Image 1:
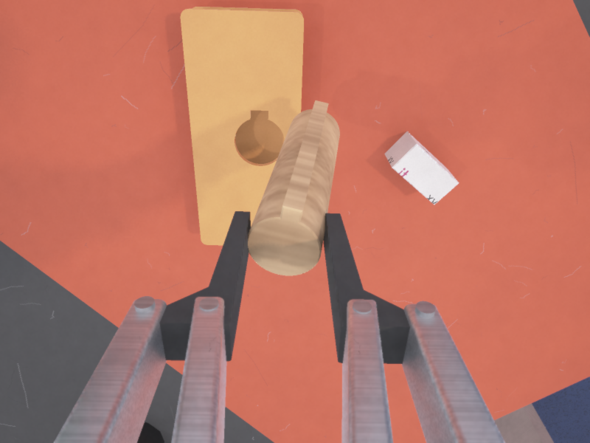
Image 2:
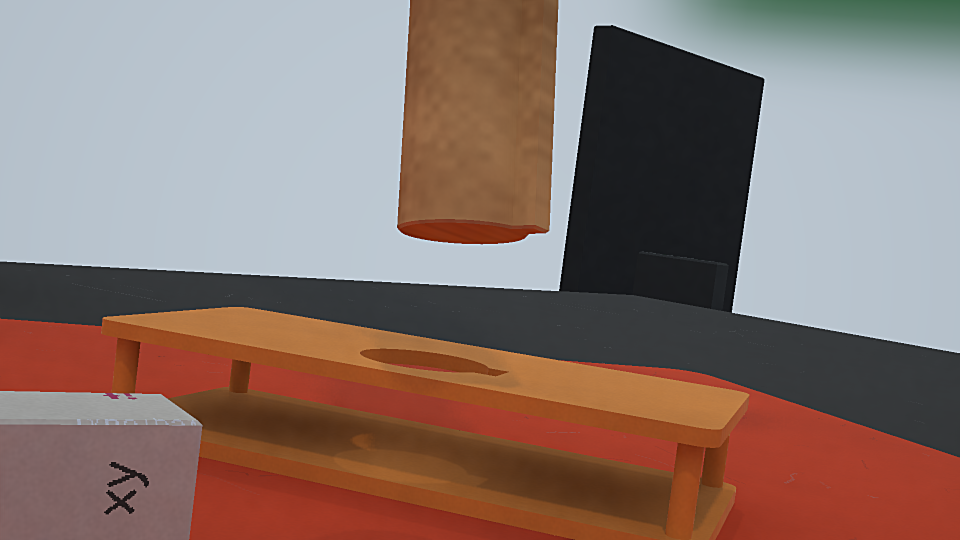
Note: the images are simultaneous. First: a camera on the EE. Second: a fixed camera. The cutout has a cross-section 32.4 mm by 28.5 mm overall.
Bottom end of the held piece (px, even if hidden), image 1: [314, 132]
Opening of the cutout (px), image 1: [259, 142]
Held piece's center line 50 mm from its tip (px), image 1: [300, 186]
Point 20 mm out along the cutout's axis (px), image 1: [257, 154]
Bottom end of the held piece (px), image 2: [462, 233]
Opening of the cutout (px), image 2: [424, 360]
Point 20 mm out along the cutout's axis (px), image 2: [435, 269]
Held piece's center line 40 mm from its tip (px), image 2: [473, 30]
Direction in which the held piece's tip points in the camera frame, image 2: [-0.05, 0.99, -0.13]
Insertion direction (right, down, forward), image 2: [-0.13, 0.99, 0.05]
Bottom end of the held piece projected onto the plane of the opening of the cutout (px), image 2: [443, 386]
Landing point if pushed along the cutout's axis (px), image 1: [312, 116]

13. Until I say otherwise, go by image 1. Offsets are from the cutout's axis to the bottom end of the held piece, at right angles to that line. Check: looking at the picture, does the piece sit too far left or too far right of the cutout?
Too far right

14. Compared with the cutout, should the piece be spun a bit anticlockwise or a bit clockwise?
anticlockwise

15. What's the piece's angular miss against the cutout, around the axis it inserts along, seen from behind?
9.9 degrees clockwise

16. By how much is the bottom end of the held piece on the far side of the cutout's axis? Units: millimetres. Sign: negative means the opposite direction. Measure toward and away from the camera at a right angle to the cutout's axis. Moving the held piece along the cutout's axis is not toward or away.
-16.4

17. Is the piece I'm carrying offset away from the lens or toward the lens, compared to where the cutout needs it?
It's offset toward the lens.

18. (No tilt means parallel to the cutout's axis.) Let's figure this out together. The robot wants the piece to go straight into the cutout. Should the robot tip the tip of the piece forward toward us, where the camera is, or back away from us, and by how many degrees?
Back away from us, 8.1 degrees.

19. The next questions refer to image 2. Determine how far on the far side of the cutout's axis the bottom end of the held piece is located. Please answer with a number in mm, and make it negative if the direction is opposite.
-32.7
